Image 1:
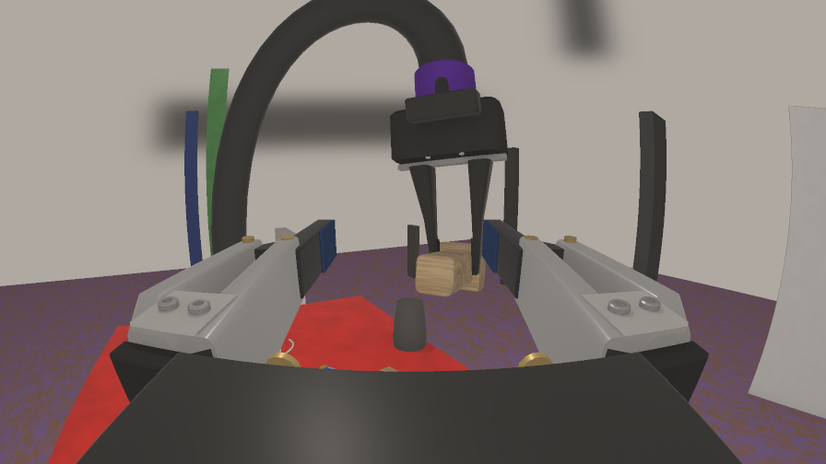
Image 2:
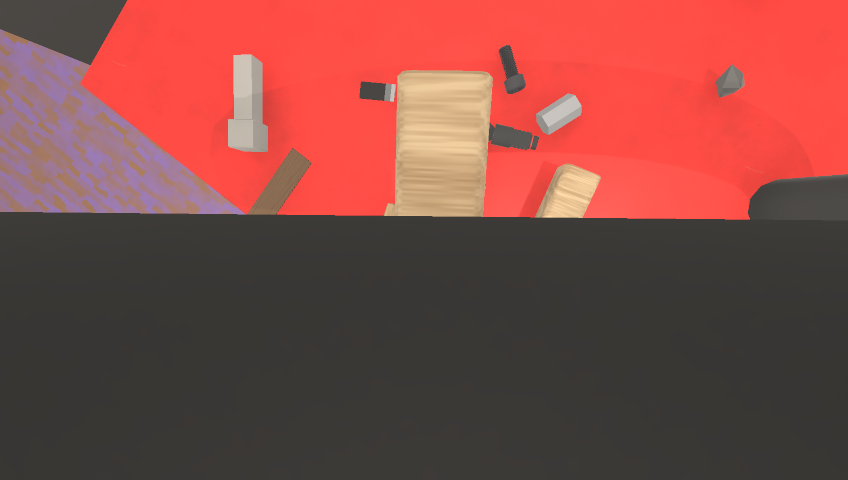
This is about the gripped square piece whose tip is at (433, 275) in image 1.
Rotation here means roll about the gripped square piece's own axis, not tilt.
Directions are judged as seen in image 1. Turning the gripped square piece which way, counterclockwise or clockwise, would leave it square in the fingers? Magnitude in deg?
6° counterclockwise

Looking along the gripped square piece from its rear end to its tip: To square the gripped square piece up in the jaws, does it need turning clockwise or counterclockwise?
Clockwise

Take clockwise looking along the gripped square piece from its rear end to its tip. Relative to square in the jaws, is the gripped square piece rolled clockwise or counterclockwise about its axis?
Counterclockwise
